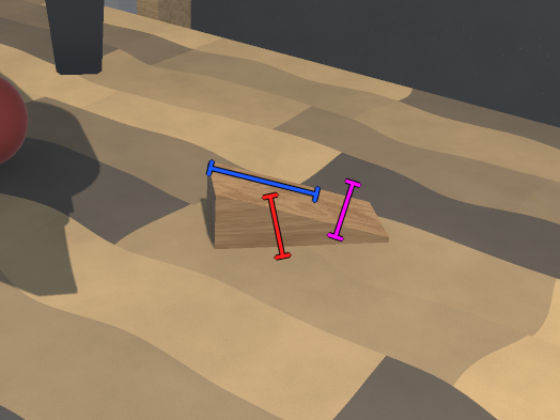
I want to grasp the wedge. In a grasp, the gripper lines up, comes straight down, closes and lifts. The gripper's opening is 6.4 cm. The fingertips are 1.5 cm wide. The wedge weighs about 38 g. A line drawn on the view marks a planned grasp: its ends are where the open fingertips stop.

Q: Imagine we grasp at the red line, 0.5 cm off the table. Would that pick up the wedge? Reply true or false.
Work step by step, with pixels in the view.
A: Open fingertips: (270, 196) and (282, 256)
Way in: clear.
The fingers overlap it by 1.9 cm from their tips.
Width at the pads: 3.9 cm
Once gripped, the pads press on it head-on.
Weight: about 38 g
Center of mass: (273, 210), 0.1 cm horizontally from the middle of where it's gripped
The pads can hold that.
Answer: true
